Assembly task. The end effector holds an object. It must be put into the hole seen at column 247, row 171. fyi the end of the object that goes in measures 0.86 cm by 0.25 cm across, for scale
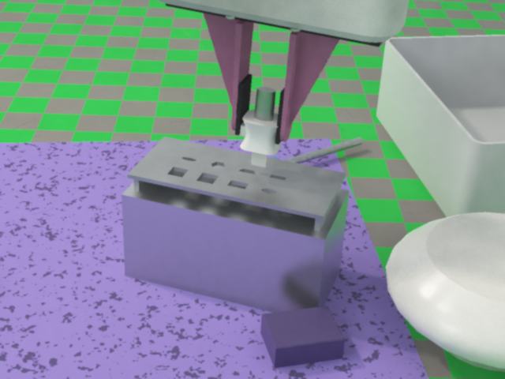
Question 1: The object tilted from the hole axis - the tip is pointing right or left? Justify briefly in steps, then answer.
Tip at (258,165)
30 mm back along its center line: (263,116)
If it were straight, that would be at (261,116)
The difference has a component of 2.2 px right
At about 1.85 px/mm, that's 2.2 / 1.85 = 1.2 mm
Its top leans asin(1.2 / 30) = 2° that way, so its tip points left
Answer: Left

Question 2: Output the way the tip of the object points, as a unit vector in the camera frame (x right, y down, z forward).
[-0.08, 0.87, 0.49]

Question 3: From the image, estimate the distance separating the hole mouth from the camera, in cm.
48.5 cm

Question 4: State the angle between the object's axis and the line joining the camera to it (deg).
62°

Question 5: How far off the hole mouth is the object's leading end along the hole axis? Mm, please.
5.1 mm

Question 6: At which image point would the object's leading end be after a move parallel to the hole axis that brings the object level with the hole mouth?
(258,173)
